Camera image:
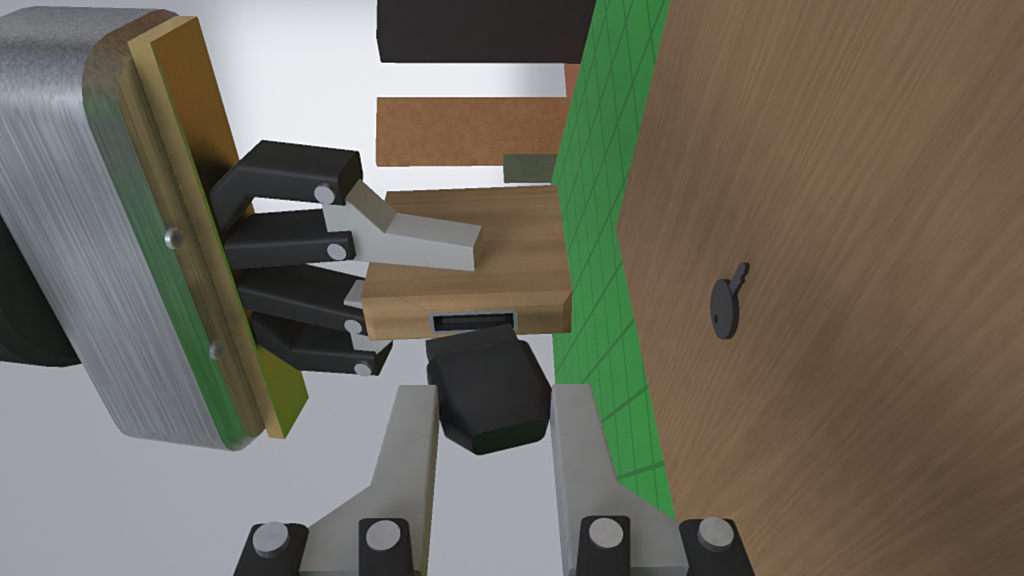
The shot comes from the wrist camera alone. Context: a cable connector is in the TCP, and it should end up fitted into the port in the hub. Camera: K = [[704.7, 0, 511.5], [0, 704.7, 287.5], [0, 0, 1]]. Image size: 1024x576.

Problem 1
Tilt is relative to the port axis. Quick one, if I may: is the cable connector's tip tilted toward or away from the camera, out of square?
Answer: Away
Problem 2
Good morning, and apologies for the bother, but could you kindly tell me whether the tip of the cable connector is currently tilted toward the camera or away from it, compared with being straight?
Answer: Away
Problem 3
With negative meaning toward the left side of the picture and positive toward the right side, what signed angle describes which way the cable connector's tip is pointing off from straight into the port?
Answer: -16°
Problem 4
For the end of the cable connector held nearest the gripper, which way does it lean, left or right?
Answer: right
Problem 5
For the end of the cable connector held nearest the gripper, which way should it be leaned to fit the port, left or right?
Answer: left
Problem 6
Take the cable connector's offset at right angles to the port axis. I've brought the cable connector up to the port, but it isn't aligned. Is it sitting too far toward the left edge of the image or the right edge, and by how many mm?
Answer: The left edge, 1 mm
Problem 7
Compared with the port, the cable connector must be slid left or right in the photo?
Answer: Right
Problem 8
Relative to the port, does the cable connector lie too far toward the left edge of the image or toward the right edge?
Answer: It lies too far toward the left edge.
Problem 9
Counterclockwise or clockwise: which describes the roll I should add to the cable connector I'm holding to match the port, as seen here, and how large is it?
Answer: Counterclockwise, 3°.
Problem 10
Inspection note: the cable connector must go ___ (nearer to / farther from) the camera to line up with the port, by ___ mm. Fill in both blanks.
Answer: Farther from, 8 mm
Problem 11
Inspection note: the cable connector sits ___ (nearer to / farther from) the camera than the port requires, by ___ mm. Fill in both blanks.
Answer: Nearer to, 8 mm
